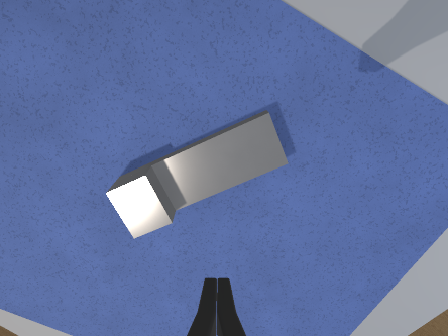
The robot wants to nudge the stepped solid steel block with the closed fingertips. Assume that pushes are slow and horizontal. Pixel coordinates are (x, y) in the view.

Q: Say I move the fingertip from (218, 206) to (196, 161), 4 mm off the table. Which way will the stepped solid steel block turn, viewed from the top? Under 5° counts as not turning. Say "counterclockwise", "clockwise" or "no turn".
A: counterclockwise

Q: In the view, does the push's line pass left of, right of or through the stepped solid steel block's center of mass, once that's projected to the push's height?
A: Right of it

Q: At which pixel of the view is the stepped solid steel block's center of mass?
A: (184, 179)

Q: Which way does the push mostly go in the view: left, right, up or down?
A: up
